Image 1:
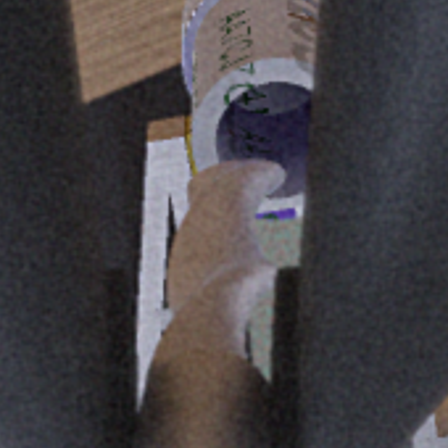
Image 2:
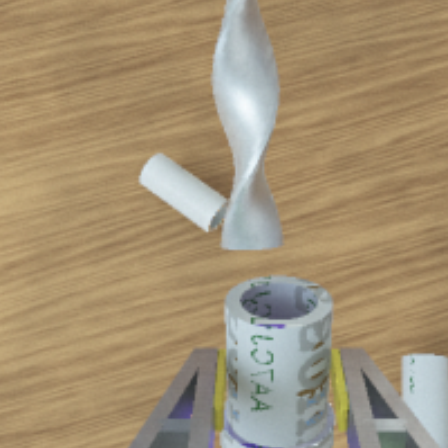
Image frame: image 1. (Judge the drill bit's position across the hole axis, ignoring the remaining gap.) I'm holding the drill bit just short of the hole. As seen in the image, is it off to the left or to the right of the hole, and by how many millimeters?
To the left, 5.3 mm

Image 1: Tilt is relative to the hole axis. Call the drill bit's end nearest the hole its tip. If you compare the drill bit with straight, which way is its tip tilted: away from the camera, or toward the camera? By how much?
Away from the camera, 6 degrees

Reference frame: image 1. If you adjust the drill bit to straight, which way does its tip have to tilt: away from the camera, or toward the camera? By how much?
Toward the camera, 6 degrees

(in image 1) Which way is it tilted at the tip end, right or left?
right

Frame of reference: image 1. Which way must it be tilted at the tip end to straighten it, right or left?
left
